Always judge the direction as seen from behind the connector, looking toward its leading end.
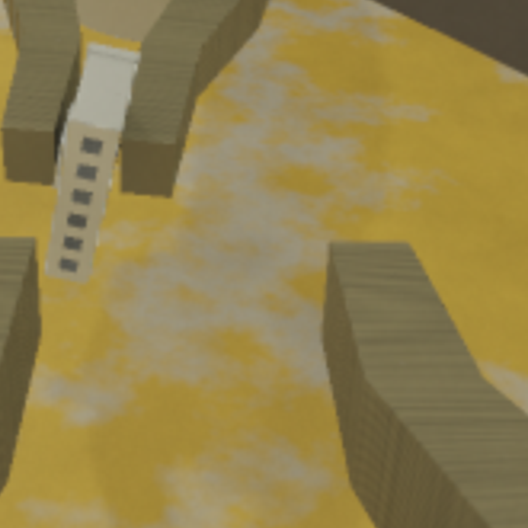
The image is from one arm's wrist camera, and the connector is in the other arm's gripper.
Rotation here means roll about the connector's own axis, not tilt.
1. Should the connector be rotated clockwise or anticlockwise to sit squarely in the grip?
clockwise
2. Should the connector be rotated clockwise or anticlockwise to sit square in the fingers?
clockwise
